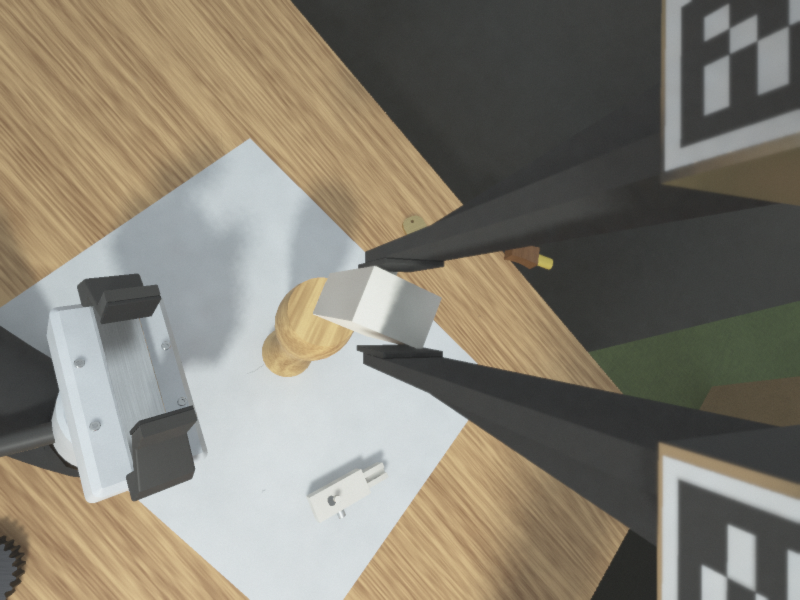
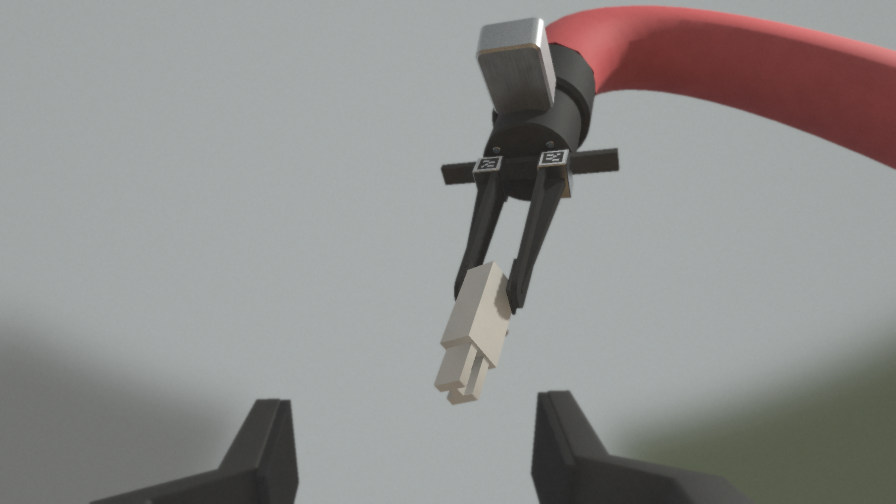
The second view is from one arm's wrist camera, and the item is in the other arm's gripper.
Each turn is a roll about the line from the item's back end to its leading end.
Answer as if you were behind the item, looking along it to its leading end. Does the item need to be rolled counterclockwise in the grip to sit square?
yes

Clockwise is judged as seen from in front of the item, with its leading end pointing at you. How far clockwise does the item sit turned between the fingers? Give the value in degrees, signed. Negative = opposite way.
-22

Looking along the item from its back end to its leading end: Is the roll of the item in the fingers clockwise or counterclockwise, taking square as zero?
clockwise

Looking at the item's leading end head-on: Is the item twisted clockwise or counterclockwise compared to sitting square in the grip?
counterclockwise
